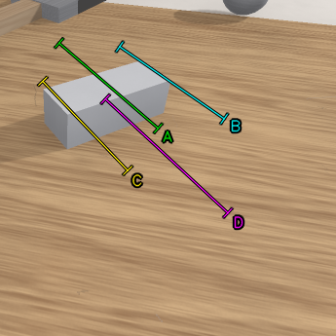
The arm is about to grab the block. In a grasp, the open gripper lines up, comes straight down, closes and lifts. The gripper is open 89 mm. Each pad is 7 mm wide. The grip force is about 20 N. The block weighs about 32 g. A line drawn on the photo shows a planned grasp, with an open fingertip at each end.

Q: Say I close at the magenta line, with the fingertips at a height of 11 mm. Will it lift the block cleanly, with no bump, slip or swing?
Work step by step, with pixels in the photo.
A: Open fingertips: (105, 99) and (227, 212)
Way in: a finger hits the block at (100, 82).
Answer: No.
